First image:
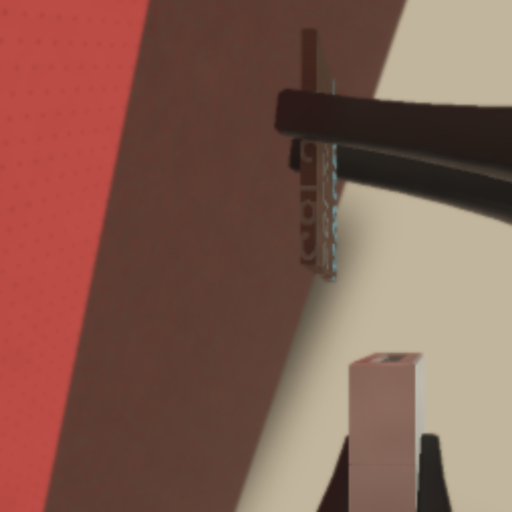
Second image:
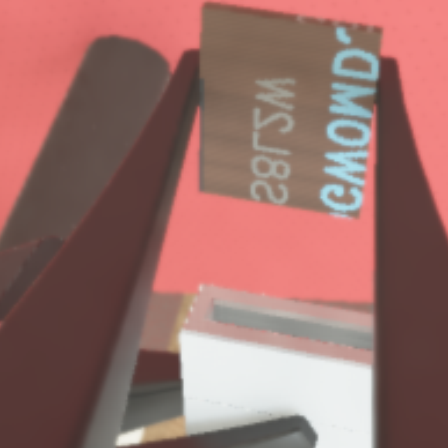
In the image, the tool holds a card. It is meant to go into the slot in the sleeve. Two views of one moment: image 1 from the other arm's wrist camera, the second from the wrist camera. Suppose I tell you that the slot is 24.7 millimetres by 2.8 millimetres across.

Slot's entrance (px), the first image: (391, 357)
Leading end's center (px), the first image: (320, 274)
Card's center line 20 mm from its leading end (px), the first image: (320, 141)
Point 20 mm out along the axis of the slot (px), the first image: (391, 229)
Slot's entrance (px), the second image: (294, 324)
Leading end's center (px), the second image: (279, 201)
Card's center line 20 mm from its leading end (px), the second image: (287, 91)
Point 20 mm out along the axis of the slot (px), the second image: (297, 219)
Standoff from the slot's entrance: 12.7 mm
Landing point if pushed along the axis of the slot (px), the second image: (279, 264)
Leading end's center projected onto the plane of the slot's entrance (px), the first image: (320, 358)

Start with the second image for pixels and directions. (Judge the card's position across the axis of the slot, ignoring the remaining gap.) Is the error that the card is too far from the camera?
Yes

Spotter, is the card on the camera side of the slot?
No

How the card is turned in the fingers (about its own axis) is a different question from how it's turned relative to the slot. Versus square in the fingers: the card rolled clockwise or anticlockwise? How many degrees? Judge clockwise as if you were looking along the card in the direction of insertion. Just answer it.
6° clockwise

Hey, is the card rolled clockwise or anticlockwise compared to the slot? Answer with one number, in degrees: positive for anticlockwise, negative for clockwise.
+2

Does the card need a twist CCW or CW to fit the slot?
It needs a 2° twist CW.

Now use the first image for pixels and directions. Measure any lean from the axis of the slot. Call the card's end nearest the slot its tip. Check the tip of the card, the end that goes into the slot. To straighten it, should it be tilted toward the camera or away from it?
Away from it
